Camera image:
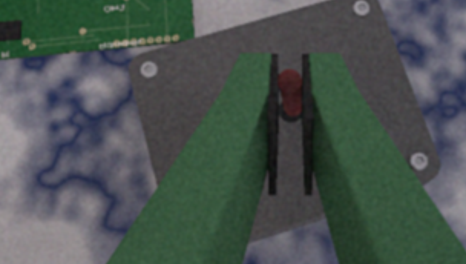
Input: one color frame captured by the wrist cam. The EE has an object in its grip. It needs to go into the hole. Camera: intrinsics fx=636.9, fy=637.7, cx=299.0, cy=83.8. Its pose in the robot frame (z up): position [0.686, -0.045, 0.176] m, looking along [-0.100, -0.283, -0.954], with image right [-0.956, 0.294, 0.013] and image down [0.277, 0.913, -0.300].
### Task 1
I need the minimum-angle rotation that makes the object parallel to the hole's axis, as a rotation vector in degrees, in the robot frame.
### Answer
[8, -4, 0]

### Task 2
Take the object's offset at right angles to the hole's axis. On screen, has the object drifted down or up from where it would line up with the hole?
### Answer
Down

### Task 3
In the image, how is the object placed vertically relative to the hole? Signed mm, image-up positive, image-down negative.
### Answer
-1.2 mm

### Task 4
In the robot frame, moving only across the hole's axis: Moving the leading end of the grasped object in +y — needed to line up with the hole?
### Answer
No

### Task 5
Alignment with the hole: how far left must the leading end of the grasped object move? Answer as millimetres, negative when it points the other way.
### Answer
0.6

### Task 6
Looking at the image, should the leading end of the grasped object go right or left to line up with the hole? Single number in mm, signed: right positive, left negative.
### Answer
-0.6

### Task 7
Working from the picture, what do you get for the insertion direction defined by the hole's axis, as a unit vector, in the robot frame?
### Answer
[0.00, 0.00, -1.00]

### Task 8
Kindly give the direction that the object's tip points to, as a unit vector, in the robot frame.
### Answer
[-0.06, -0.13, -0.99]

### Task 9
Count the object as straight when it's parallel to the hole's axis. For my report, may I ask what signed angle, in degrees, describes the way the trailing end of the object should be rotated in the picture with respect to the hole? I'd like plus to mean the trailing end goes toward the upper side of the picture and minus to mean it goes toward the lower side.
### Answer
+8°

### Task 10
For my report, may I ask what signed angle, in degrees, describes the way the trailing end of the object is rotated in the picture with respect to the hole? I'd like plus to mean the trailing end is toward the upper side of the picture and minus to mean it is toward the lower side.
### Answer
-8°
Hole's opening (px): x=290, y=110
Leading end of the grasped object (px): x=293, y=107
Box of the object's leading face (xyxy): [284, 98, 302, 116]
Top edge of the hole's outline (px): x=290, y=98
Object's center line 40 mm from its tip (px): x=289, y=81
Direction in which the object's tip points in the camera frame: [0.01, 0.16, 0.99]
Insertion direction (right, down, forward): [-0.01, 0.30, 0.95]
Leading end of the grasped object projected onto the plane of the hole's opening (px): x=293, y=114
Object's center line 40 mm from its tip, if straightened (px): x=294, y=51
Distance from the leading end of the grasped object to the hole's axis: 1.4 mm
